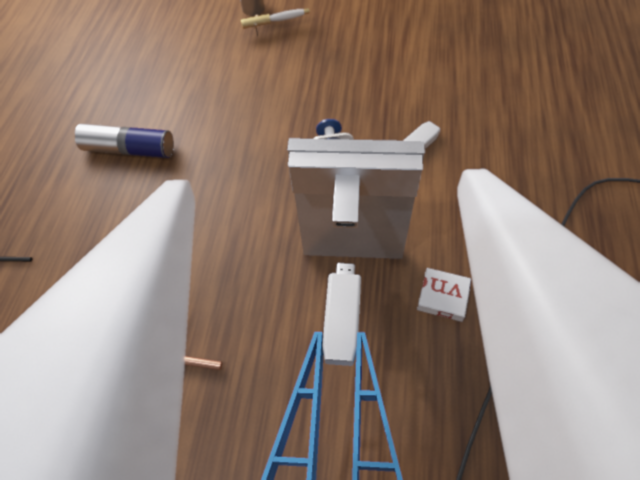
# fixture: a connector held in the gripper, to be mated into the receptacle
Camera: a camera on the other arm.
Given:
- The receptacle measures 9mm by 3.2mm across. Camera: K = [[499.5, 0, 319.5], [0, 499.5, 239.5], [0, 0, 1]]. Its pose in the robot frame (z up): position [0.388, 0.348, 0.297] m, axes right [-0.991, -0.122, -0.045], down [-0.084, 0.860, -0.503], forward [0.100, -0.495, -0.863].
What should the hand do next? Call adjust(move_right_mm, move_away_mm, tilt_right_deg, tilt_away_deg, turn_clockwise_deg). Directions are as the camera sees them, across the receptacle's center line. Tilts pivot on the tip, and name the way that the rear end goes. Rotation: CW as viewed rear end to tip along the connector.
adjust(-1.2, -6.9, 1, 3, 0)

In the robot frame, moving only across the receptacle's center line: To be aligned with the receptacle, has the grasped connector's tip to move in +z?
yes

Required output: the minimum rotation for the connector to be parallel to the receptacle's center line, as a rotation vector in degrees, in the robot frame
[-3, 0, 1]

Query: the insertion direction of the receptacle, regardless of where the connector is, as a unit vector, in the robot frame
[0.06, -1.00, 0.00]

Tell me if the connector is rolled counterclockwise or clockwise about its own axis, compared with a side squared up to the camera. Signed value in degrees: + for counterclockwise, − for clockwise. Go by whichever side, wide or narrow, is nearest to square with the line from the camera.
2

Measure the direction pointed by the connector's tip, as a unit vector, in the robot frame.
[0.04, -1.00, -0.05]

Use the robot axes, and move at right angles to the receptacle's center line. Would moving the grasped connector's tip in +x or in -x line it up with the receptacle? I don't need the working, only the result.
+x
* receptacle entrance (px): (345, 224)
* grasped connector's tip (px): (345, 264)
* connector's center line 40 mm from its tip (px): (340, 347)
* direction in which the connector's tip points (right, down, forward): [0.09, -0.83, 0.54]
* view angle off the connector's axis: 60°
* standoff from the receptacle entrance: 17.7 mm
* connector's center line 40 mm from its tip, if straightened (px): (342, 349)
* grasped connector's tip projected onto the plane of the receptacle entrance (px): (347, 232)
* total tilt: 3°
